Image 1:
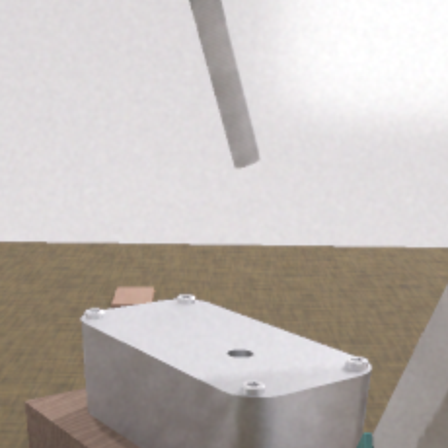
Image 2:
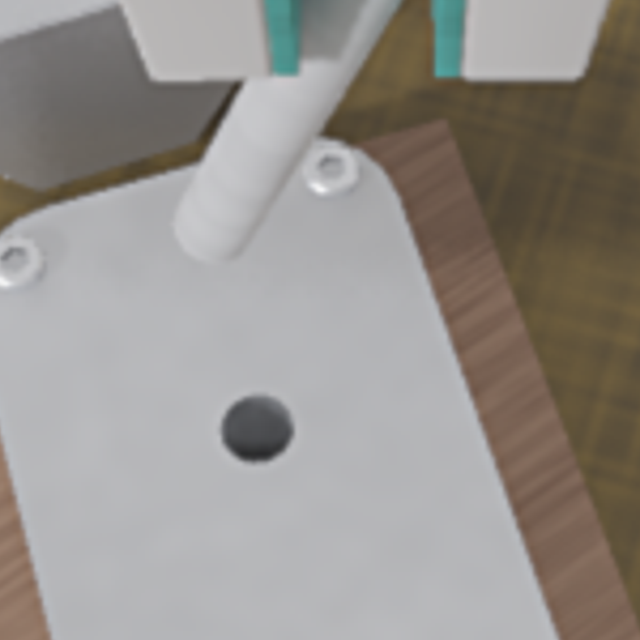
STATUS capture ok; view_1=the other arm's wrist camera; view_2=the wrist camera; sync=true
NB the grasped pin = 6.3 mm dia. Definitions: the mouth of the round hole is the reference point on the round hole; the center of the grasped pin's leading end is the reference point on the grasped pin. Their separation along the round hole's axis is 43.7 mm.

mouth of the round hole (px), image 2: (257, 428)
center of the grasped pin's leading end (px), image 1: (247, 162)
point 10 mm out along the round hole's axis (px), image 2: (248, 387)
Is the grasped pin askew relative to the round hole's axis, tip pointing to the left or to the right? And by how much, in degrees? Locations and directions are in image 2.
20° left
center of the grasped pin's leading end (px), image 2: (213, 227)
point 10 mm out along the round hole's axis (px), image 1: (242, 314)
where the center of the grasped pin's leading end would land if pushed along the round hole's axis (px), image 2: (256, 435)
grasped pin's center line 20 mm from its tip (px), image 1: (221, 64)
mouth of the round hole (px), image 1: (240, 353)
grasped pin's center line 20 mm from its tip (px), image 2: (284, 103)
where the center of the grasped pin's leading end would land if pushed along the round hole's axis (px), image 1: (239, 352)
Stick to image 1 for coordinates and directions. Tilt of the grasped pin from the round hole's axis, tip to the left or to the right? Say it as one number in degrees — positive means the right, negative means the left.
19
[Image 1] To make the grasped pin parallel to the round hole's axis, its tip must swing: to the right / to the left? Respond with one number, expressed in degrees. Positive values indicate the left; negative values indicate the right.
19
